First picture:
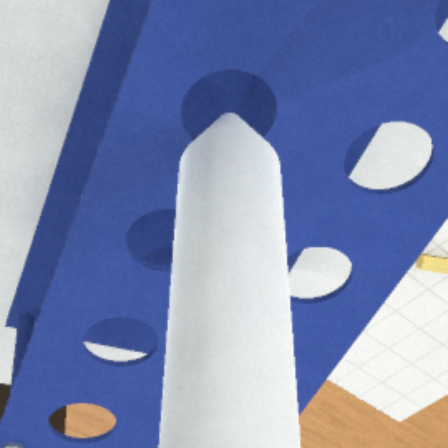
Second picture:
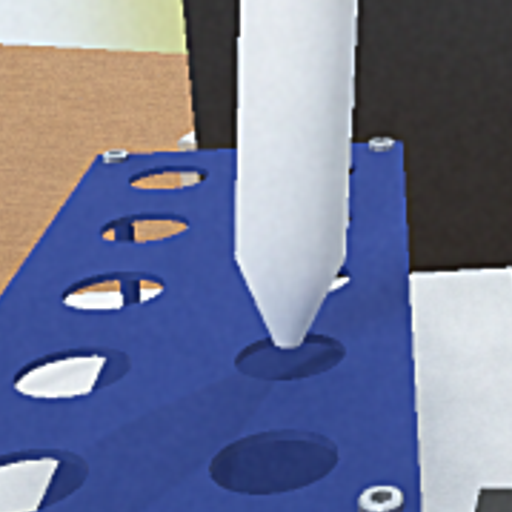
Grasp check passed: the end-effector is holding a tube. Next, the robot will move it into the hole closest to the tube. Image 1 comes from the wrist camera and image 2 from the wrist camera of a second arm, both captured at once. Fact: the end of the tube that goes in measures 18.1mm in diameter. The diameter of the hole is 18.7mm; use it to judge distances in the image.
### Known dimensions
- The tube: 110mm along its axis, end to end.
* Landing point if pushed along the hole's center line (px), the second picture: [288, 353]
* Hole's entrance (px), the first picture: [229, 112]

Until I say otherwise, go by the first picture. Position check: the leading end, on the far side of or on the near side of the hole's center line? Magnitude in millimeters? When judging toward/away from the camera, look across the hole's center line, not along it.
1 mm to the far side

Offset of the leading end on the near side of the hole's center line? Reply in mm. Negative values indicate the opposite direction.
-1
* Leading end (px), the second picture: [287, 342]
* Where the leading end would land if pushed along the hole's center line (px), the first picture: [228, 116]
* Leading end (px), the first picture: [229, 123]
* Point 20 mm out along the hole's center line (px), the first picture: [237, 177]
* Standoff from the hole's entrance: 2 mm

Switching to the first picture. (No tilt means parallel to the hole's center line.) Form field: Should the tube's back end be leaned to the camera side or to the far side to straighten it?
The back end should be leaned 4° to the far side.
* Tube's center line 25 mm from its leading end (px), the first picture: [229, 201]
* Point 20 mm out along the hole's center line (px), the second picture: [282, 247]

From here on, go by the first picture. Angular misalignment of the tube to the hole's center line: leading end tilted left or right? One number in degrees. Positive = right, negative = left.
4

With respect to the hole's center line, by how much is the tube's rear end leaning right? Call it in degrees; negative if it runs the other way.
-4
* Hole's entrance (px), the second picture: [290, 355]
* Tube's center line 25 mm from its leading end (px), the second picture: [292, 207]
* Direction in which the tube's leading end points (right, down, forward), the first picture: [0.00, -0.69, 0.72]
